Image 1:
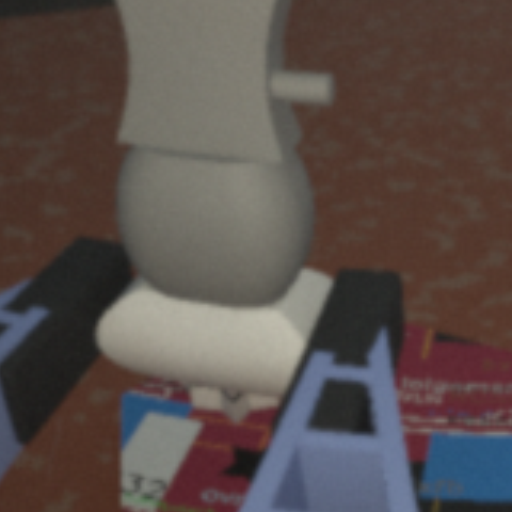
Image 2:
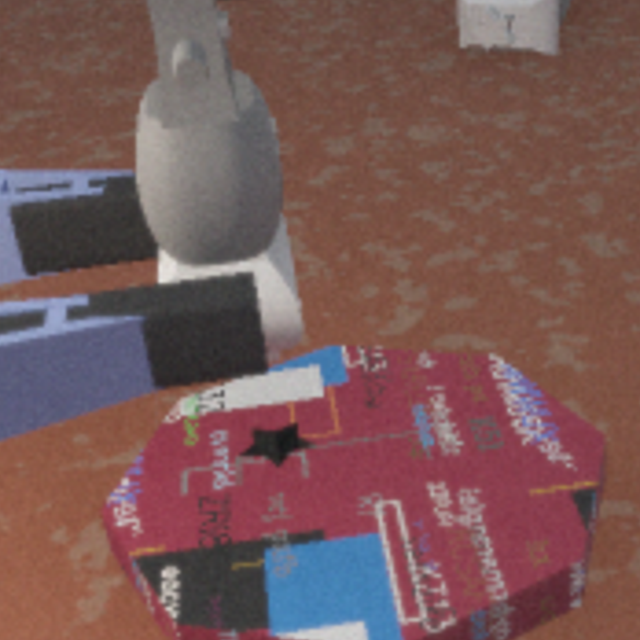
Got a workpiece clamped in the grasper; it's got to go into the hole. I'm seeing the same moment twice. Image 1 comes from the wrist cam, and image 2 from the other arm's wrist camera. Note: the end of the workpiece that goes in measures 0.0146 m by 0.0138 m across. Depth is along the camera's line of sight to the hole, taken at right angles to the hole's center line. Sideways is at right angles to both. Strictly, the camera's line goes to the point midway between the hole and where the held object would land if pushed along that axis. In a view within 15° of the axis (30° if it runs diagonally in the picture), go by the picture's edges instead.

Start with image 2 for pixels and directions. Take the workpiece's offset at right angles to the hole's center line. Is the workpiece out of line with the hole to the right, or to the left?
left
